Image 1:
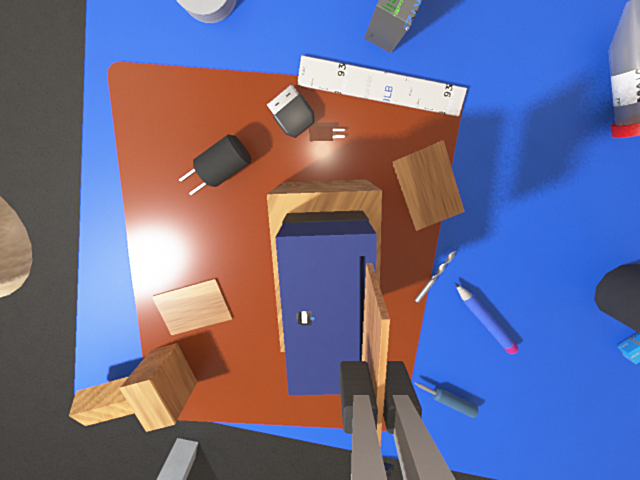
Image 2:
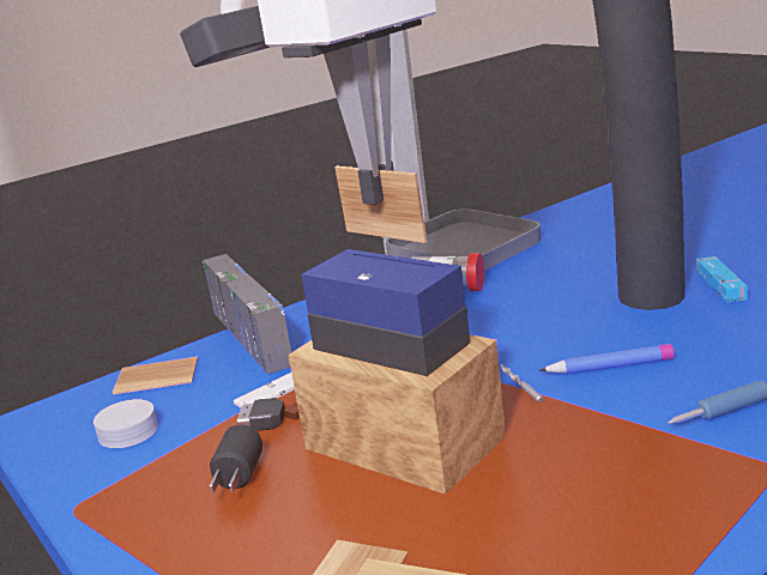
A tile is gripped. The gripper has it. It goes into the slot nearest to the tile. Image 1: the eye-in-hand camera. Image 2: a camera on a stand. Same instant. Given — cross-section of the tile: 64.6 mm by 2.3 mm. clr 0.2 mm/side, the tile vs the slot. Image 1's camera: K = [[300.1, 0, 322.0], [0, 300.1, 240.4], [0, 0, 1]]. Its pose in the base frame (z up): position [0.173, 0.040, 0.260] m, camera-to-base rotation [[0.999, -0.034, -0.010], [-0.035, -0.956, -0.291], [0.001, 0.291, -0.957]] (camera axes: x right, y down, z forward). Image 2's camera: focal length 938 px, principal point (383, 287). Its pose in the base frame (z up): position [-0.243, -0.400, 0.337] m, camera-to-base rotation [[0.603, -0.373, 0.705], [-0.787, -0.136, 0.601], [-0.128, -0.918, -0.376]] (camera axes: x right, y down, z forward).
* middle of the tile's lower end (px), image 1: (365, 329)
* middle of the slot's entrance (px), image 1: (362, 316)
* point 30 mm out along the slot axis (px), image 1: (371, 355)
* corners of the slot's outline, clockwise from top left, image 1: (359, 255), (365, 255), (364, 369), (359, 370)
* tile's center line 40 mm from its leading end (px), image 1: (377, 400)
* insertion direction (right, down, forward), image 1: [0.00, -0.29, 0.96]
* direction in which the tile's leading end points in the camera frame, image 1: [0.04, -0.29, 0.96]
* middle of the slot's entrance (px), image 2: (392, 260)
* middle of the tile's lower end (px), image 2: (385, 236)
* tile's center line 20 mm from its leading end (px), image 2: (380, 207)
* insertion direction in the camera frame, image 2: [0.13, 0.92, 0.38]
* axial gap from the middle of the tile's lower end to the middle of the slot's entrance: 16.0 mm
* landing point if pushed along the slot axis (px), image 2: (388, 259)
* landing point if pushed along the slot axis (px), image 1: (361, 311)

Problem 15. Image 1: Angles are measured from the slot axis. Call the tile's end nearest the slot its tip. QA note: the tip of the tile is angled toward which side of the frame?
Right

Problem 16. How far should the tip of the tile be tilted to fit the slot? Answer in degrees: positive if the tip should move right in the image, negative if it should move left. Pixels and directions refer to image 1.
-2°

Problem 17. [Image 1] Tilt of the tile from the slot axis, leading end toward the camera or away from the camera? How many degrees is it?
away, 1°

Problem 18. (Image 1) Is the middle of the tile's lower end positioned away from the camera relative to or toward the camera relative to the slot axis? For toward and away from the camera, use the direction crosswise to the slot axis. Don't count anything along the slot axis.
toward

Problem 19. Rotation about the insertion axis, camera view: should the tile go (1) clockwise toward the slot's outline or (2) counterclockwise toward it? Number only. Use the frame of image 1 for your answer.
2

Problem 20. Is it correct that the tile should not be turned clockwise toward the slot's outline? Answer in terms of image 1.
Yes
